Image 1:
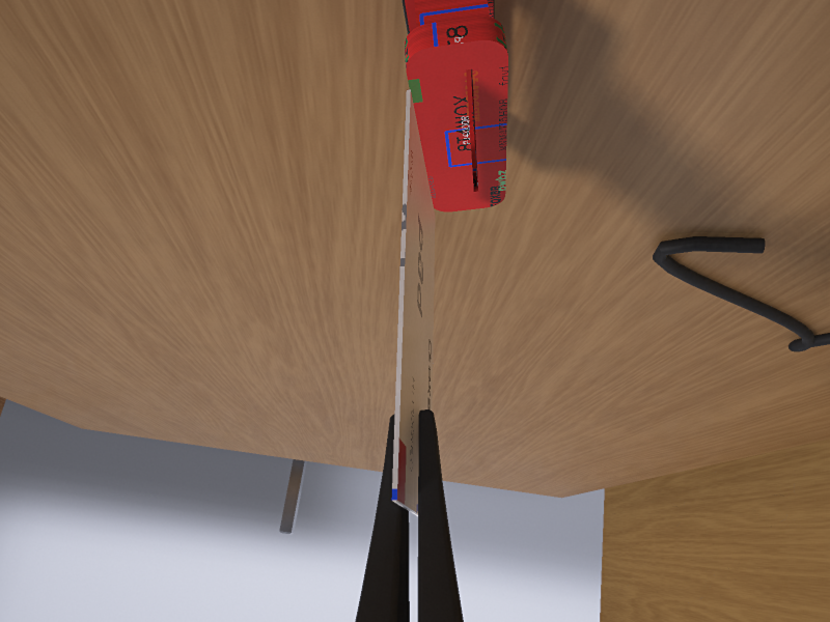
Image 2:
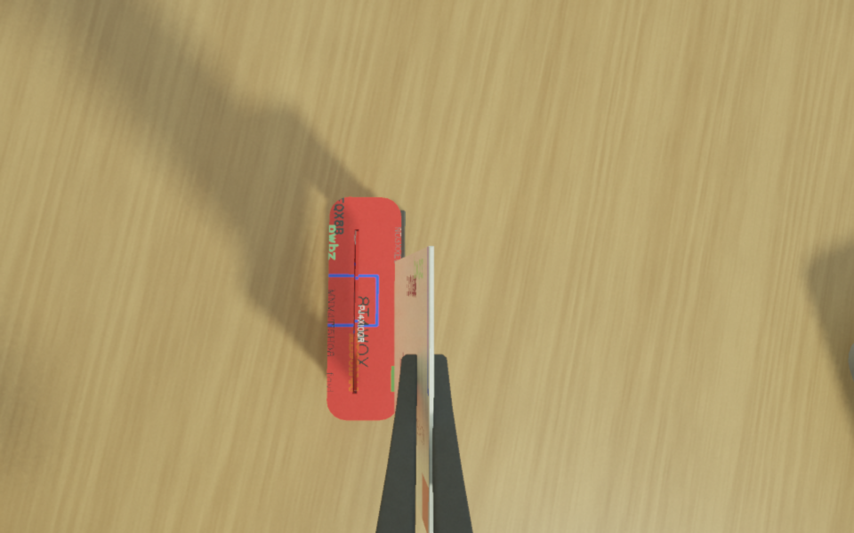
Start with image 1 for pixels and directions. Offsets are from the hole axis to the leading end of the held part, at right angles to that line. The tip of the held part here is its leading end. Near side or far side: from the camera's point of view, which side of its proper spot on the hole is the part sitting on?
Near side
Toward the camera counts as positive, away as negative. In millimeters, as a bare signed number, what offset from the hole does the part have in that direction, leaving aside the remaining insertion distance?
11
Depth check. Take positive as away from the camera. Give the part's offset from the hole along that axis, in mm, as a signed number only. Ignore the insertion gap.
-11
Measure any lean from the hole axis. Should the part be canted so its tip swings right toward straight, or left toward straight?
Left
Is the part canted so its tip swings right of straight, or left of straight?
Right
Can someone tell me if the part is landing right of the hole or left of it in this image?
It's landing left of it.
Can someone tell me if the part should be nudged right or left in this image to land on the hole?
It should be nudged right.
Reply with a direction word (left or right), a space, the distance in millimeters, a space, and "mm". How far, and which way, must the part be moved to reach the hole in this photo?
right 14 mm
